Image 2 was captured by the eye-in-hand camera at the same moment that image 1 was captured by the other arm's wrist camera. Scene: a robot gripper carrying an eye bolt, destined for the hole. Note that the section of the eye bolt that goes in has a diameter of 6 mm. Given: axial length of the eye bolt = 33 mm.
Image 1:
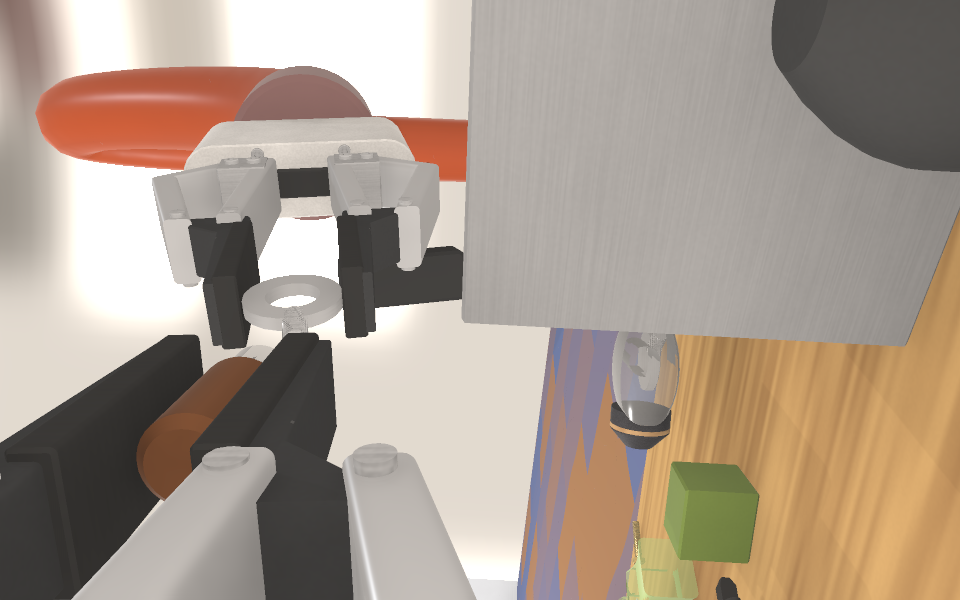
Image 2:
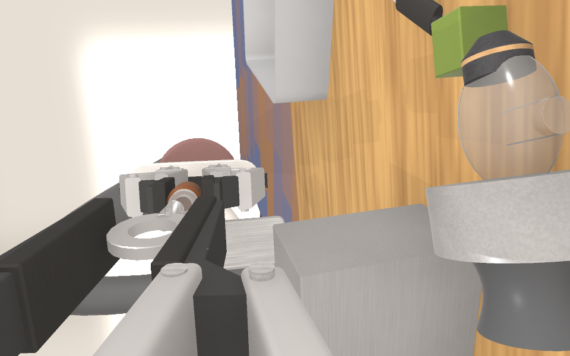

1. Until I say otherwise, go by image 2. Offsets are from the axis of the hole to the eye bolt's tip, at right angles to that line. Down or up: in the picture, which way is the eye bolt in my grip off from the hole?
up

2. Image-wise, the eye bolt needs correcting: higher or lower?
Lower

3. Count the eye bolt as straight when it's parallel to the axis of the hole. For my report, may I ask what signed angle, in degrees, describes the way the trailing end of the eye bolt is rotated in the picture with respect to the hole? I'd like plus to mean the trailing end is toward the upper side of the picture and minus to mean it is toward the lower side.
-13°

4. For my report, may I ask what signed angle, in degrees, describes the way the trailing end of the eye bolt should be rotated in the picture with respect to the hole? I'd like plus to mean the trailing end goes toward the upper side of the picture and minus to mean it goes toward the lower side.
+13°

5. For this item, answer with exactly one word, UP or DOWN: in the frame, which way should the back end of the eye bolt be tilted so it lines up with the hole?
UP

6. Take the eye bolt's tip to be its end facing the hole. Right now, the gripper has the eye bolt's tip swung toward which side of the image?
Right

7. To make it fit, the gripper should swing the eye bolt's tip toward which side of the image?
Left
